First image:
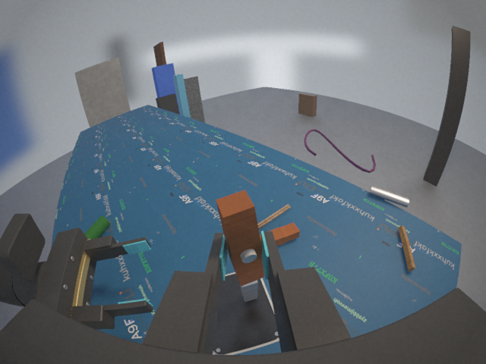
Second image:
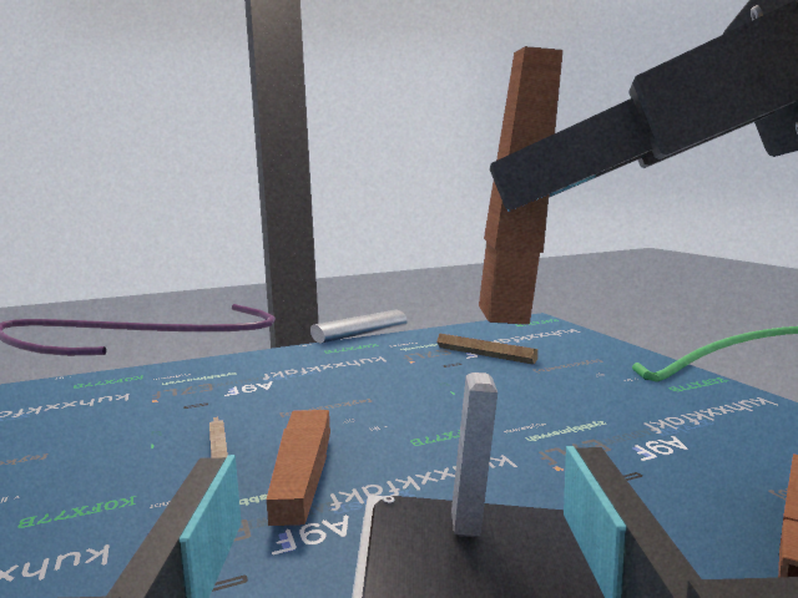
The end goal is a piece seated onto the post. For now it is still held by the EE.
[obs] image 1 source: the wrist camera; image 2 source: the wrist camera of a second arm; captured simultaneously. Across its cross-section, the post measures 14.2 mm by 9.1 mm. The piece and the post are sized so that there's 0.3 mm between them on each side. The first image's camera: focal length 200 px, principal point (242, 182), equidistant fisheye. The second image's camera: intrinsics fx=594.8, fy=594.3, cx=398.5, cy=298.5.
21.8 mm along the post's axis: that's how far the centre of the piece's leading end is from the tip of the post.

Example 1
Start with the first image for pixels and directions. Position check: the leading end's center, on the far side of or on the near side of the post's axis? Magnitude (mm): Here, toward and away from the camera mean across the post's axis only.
near side, 4 mm
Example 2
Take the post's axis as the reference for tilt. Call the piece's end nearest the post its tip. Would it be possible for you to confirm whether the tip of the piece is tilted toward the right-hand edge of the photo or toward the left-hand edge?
It is tilted toward the right-hand edge.
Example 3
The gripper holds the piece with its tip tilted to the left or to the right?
The tip is tilted to the right.
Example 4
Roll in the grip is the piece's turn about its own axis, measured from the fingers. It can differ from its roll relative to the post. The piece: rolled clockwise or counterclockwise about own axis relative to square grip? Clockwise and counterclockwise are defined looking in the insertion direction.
counterclockwise
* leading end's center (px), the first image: (249, 274)
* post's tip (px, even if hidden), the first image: (248, 279)
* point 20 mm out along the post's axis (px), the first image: (247, 270)
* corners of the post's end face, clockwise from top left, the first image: (241, 278), (253, 275), (254, 280), (243, 283)
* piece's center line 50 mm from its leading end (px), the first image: (242, 240)
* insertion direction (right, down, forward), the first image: [0.05, 0.75, 0.66]
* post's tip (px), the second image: (482, 378)
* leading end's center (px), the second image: (503, 315)
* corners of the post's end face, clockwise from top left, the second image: (472, 372), (487, 373), (491, 384), (476, 382)
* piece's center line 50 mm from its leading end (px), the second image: (523, 156)
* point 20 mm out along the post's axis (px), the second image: (488, 319)
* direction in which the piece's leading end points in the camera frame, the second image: [-0.08, 0.96, 0.27]
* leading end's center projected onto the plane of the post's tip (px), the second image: (495, 378)
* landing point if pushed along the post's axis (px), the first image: (250, 283)
